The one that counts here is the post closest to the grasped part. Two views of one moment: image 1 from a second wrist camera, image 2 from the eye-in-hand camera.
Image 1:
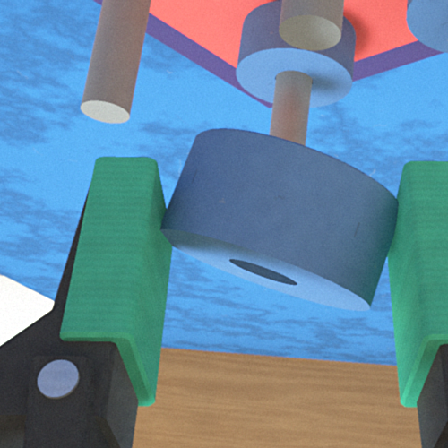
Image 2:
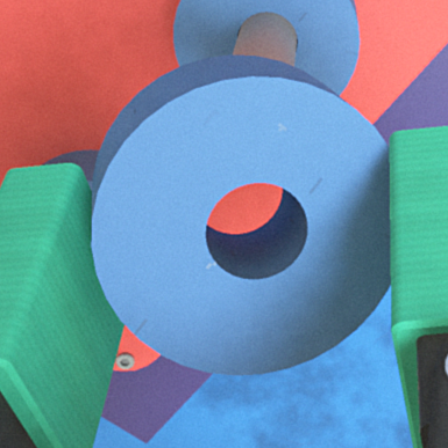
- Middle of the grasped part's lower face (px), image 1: (297, 178)
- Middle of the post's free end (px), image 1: (309, 33)
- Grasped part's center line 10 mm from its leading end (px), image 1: (276, 235)
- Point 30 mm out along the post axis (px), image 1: (292, 193)
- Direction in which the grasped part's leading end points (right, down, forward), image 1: [0.33, -0.92, 0.21]
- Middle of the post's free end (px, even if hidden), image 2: (254, 107)
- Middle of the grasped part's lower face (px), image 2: (237, 191)
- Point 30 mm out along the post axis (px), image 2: (238, 187)
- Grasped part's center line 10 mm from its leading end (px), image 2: (249, 214)
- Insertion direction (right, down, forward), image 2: [-0.09, -0.39, 0.92]
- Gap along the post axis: 27.8 mm
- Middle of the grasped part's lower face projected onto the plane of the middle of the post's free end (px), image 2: (252, 116)
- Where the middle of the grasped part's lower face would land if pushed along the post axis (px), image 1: (313, 29)
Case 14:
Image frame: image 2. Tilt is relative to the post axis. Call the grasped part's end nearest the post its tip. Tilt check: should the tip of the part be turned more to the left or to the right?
right
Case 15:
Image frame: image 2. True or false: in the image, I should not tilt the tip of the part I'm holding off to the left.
True
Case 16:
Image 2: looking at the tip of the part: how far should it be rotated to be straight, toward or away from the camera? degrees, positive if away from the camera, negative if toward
-10°
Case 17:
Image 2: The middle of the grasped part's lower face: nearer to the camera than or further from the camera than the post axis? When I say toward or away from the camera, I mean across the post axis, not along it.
Further
